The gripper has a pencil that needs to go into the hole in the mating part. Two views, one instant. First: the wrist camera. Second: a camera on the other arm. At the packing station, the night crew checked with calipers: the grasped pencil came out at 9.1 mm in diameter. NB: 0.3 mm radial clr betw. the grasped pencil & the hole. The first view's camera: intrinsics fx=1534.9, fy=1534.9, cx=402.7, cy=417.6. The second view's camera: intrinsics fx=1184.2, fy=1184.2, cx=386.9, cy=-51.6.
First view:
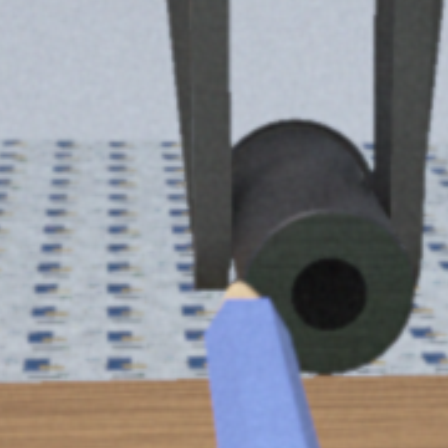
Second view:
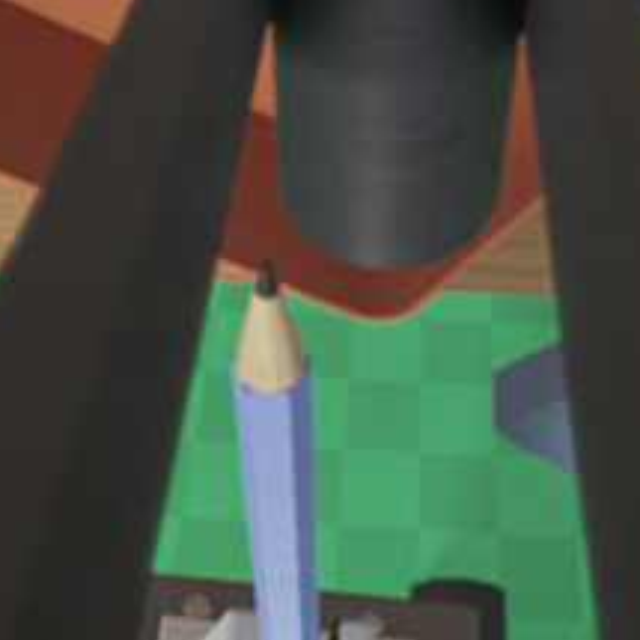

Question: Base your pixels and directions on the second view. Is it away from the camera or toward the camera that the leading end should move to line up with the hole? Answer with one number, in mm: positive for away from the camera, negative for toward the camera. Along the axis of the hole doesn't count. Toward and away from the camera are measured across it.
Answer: 3.6

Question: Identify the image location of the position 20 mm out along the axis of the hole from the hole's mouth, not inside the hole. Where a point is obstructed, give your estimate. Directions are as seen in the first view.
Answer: [349, 350]

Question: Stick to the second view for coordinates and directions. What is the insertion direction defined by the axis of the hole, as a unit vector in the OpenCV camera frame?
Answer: [0.03, -0.76, -0.64]

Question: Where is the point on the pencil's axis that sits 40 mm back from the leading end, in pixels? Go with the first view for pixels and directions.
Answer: [262, 412]

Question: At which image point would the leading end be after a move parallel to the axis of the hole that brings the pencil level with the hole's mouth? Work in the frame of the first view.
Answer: [231, 259]

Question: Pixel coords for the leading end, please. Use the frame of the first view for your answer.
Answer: [236, 281]

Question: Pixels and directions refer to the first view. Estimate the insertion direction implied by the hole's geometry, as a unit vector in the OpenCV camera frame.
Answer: [-0.16, -0.39, 0.91]

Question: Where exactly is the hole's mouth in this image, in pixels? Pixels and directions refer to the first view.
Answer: [329, 294]

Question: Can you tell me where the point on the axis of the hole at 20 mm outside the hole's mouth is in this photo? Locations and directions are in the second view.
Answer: [384, 293]

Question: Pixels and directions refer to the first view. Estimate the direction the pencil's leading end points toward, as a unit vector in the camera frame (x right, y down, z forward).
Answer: [-0.16, -0.39, 0.91]

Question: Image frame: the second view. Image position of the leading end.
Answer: [265, 263]

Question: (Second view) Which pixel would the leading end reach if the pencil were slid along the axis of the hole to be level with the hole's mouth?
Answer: [262, 209]

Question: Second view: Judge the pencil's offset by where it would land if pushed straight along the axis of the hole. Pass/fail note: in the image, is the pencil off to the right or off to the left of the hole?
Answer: Off to the left

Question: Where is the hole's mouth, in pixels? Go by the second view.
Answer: [389, 177]
